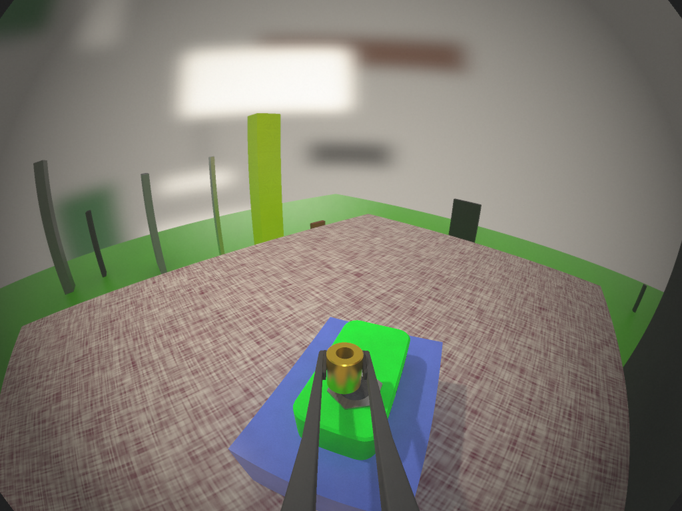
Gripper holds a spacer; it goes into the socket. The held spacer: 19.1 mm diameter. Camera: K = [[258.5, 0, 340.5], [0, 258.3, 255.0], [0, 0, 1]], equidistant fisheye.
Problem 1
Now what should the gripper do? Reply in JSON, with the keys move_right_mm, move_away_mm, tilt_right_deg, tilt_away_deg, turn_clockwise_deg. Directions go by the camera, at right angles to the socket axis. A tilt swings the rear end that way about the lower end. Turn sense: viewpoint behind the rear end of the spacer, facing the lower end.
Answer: {"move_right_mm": 6.7, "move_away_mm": 2.6, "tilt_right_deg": 0, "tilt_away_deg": -4, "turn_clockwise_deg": 0}

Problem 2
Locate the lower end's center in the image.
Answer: (343, 381)

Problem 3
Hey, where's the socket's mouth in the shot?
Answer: (355, 387)

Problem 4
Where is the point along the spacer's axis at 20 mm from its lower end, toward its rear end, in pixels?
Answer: (344, 355)

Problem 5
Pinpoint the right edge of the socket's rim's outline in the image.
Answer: (371, 387)

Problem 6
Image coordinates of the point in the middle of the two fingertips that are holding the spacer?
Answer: (344, 353)

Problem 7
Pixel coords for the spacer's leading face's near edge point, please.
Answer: (342, 394)

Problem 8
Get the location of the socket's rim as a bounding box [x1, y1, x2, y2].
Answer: [338, 375, 371, 400]

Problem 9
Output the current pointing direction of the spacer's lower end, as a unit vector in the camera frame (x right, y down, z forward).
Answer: [-0.02, 0.95, 0.33]

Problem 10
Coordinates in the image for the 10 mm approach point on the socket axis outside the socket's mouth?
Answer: (356, 376)

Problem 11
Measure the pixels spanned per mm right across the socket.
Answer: 1.7

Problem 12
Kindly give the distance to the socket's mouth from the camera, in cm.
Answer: 15.8 cm

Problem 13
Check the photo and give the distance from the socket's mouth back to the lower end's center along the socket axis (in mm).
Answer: 8.0 mm

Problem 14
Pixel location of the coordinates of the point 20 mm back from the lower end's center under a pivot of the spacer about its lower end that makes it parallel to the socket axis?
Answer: (344, 357)

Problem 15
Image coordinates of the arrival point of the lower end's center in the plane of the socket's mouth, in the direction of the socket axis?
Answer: (343, 389)

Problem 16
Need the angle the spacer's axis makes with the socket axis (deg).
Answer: 4.5°
